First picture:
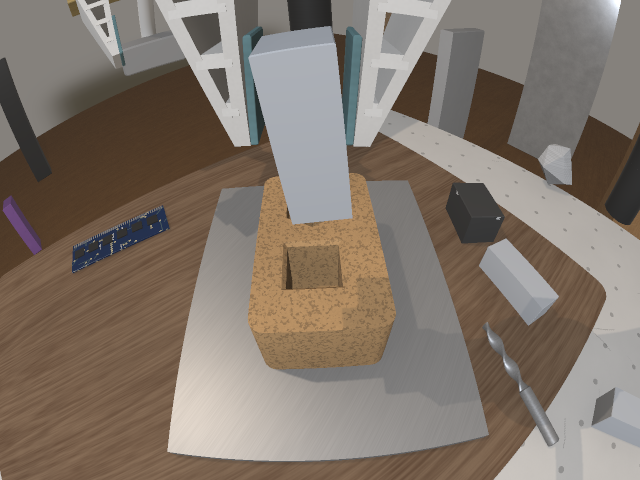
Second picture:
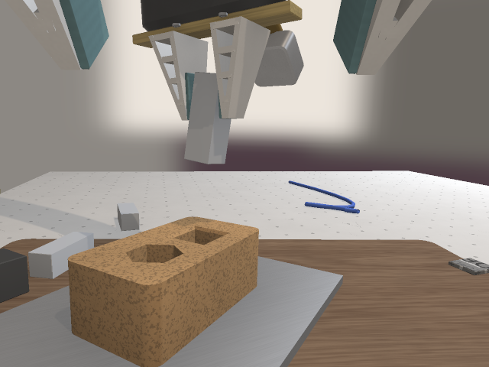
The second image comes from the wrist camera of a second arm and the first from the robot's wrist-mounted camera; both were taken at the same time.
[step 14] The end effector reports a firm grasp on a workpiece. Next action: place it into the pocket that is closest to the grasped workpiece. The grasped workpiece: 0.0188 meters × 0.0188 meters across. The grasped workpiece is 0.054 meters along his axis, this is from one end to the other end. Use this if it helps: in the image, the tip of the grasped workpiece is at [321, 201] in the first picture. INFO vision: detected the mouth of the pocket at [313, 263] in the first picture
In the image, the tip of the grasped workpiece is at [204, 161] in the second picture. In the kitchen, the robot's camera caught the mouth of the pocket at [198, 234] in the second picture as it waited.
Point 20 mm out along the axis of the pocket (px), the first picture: [311, 231]
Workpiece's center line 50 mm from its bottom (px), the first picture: [296, 53]
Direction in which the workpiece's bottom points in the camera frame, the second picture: [-0.15, 0.98, 0.16]
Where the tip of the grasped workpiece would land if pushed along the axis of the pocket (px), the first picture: [323, 283]
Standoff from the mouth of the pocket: 45 mm
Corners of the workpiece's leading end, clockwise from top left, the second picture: [184, 158], [202, 158], [224, 163], [207, 164]
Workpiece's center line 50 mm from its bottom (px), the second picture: [215, 82]
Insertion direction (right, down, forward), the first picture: [0.02, 0.69, 0.73]
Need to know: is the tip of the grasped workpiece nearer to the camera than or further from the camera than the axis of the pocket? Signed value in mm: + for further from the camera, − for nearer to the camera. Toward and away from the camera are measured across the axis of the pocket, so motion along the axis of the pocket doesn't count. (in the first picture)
-12
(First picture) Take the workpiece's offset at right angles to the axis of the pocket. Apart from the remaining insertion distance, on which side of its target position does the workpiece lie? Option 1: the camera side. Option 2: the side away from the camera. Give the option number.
1
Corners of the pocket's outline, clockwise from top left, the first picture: [287, 244], [338, 242], [343, 283], [285, 286]
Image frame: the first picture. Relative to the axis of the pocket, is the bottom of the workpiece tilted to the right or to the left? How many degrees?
Right, 6 degrees
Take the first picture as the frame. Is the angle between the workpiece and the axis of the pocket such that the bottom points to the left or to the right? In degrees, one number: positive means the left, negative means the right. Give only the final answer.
-6
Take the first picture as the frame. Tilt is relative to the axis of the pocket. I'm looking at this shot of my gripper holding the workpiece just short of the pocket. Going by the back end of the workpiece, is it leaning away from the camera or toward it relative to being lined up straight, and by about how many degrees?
Toward the camera, 3°
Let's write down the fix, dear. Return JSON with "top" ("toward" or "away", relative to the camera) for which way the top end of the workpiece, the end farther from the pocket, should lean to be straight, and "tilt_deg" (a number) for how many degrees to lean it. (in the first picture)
{"top": "away", "tilt_deg": 3}
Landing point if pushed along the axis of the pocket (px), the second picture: [204, 229]
